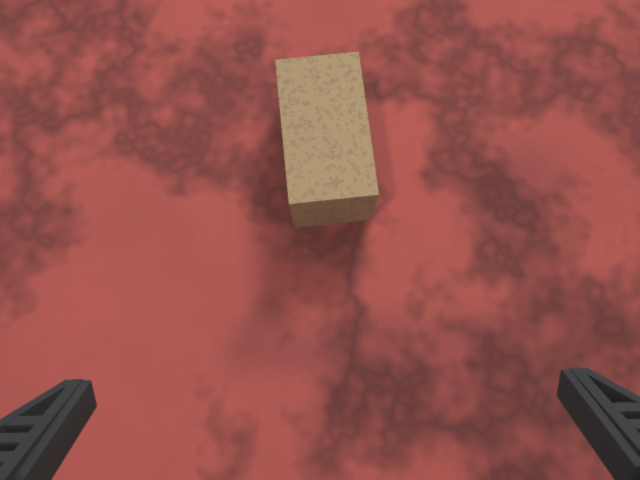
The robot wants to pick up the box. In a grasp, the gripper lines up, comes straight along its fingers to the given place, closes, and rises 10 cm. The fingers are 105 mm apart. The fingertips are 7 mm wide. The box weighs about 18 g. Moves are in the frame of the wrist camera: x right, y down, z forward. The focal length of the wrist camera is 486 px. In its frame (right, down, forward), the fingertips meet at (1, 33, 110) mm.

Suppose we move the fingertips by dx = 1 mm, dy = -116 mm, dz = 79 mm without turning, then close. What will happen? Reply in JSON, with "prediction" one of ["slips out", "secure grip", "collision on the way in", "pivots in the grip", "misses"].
{"prediction": "misses"}

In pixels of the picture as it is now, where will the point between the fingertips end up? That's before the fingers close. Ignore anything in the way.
(326, 28)

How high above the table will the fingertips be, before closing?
44 mm
